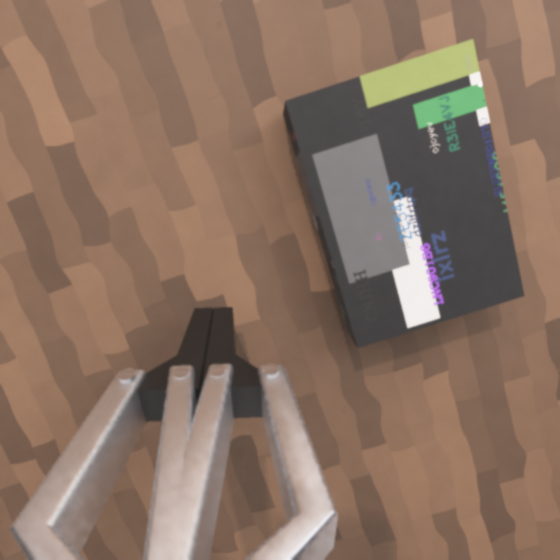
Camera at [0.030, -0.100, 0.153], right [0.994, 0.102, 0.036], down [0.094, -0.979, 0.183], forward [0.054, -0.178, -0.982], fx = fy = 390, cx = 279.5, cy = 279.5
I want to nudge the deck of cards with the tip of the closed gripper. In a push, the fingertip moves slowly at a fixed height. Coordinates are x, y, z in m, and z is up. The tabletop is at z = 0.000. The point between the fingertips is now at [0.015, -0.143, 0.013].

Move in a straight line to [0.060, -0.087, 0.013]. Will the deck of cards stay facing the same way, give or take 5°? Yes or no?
No

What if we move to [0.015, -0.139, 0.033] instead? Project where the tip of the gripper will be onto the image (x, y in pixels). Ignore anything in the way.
[208, 326]

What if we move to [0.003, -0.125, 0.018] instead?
[180, 271]
